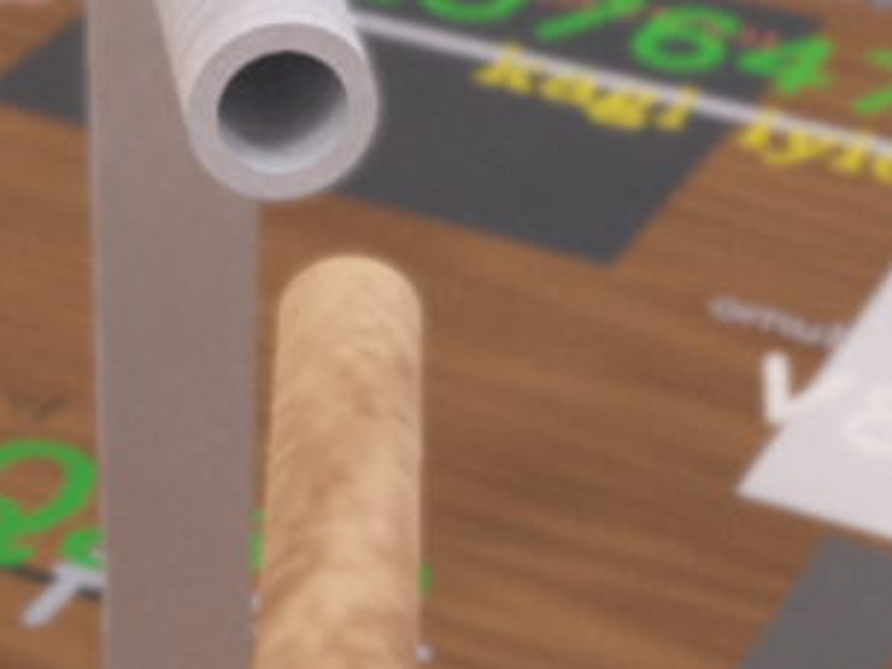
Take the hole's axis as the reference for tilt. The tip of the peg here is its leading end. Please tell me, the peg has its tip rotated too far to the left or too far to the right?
Too far to the right.

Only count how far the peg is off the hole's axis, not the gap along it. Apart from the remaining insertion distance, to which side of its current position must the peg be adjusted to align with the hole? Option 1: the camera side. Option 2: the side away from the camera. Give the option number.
1
